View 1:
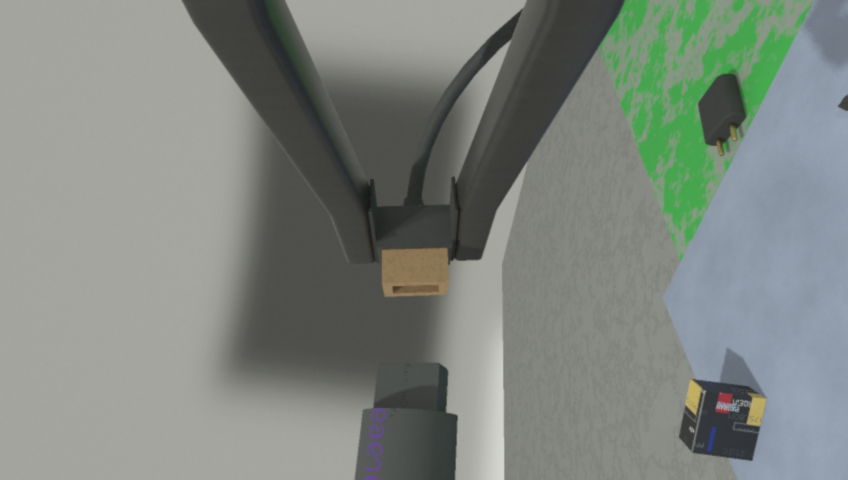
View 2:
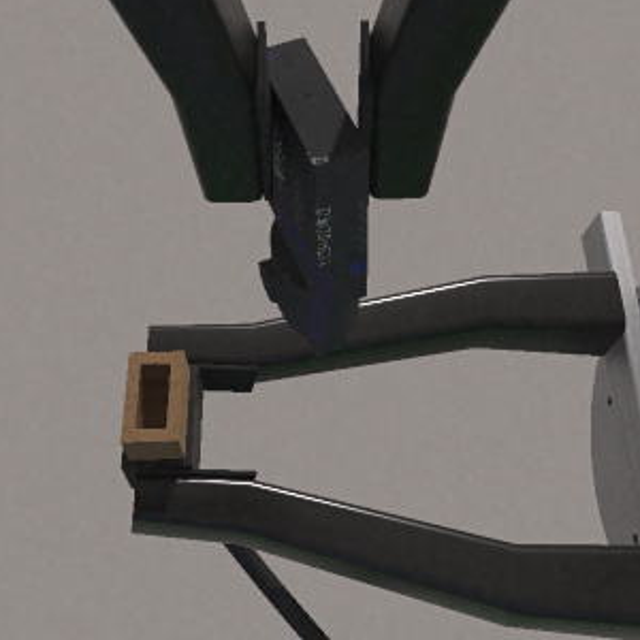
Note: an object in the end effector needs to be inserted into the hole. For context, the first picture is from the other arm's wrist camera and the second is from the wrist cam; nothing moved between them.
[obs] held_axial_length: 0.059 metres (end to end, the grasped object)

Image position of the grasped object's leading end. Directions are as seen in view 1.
[413, 365]
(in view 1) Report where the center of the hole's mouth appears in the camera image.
[415, 289]
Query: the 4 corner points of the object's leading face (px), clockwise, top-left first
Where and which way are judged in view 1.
[379, 362], [438, 362], [446, 368], [390, 368]
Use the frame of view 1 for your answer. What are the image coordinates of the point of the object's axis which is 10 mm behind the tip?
[409, 417]
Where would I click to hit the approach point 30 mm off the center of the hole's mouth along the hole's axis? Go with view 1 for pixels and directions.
[418, 395]
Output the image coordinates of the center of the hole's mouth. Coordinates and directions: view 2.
[153, 395]
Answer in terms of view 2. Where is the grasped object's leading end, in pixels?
[317, 323]
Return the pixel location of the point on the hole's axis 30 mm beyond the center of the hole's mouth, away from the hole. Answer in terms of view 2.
[129, 330]
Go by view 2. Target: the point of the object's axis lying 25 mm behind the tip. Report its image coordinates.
[314, 242]
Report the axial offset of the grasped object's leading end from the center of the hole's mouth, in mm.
28.8 mm
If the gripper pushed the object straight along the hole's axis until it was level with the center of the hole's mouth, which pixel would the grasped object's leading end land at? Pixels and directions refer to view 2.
[319, 386]
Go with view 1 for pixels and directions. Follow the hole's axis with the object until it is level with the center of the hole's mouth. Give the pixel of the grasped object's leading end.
[410, 238]
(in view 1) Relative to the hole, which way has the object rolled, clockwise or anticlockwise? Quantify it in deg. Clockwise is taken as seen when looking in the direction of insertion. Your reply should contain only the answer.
anticlockwise, 20.9°
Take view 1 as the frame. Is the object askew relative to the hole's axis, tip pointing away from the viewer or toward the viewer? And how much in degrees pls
toward, 0.3°
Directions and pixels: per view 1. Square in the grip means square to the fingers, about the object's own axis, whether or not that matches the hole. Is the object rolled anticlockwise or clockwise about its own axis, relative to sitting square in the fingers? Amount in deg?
anticlockwise, 20.8°
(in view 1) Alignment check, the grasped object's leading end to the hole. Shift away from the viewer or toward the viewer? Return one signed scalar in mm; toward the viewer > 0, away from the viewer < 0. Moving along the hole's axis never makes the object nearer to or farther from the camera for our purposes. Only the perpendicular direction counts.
-33.5
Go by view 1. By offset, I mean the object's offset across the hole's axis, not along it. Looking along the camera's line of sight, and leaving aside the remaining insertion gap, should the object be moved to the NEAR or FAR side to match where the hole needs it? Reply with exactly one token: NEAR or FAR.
FAR
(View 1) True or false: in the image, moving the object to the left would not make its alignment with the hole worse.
False
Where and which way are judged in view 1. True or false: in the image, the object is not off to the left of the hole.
False
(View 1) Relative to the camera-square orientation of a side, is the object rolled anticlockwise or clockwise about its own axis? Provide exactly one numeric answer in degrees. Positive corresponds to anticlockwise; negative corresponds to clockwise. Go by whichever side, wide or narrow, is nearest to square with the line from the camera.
+22.6
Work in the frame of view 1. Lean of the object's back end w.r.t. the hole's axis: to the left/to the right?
left
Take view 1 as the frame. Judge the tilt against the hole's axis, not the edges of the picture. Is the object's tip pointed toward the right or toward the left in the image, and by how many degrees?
Toward the right, 6.1°
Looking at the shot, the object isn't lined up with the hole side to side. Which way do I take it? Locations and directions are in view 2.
Left
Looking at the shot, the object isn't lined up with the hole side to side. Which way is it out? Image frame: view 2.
Right
